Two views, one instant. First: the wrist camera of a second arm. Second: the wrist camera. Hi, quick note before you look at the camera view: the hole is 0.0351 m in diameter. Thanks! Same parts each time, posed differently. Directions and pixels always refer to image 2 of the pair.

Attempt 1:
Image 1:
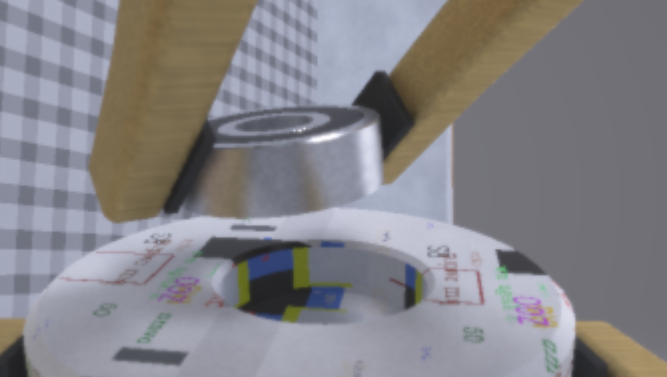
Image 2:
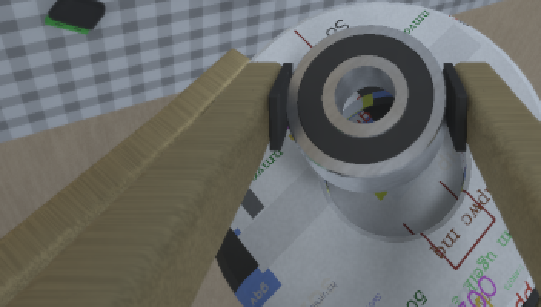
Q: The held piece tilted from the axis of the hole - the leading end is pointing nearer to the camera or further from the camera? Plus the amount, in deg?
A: Nearer, 2.2°

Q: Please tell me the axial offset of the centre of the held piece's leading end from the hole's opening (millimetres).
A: 15.6 mm

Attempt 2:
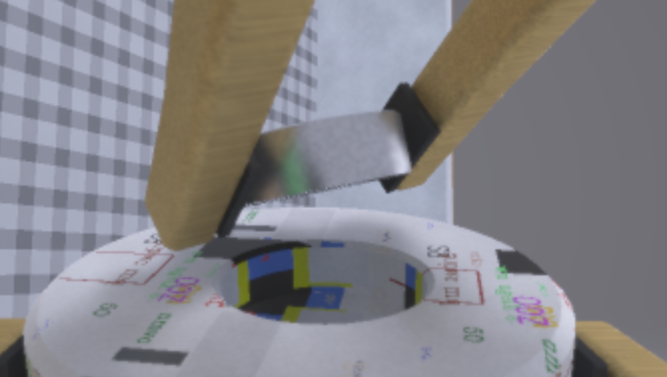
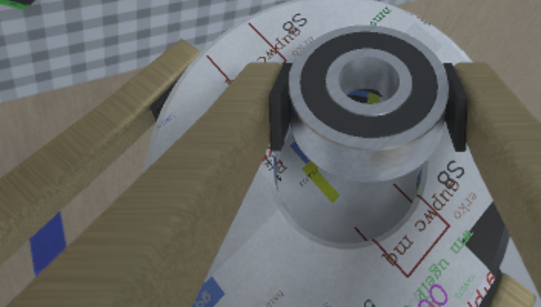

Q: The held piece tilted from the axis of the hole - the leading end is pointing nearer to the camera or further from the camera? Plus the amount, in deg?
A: Nearer, 19.4°

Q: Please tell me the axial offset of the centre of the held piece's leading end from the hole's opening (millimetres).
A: 12.5 mm

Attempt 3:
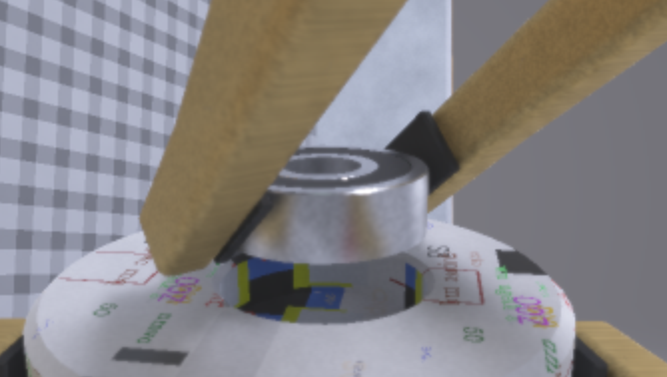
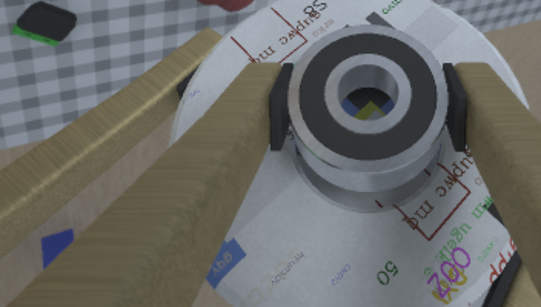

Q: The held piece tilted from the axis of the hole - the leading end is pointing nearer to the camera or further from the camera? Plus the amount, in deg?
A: 0.0°

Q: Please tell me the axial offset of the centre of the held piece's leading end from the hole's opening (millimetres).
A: 8.7 mm

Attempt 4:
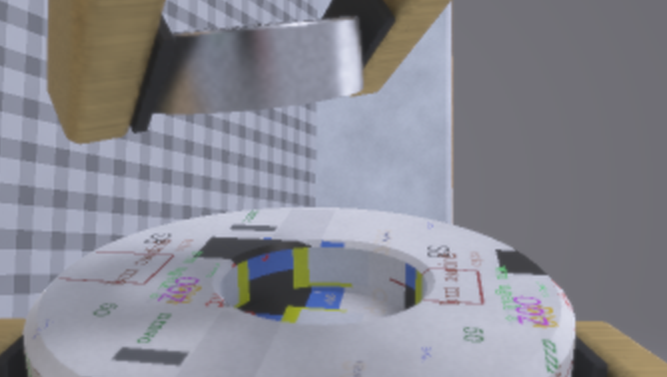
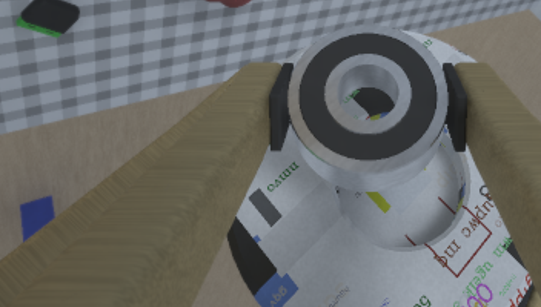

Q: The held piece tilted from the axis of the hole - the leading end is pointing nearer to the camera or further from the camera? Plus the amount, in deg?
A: Nearer, 2.2°

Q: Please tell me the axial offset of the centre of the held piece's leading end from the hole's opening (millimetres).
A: 31.0 mm
